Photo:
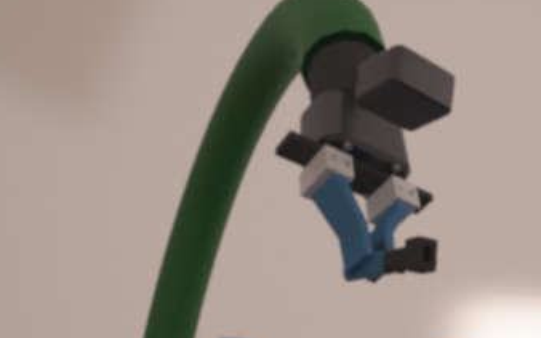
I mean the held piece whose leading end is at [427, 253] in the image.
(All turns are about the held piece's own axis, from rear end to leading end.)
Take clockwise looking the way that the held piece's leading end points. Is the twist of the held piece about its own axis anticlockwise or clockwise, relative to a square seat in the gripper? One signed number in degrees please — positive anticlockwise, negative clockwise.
-7

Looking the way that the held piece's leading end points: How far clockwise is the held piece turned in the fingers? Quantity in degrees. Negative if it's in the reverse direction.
7

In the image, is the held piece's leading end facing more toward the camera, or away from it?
toward

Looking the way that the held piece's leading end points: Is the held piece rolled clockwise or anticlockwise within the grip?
clockwise
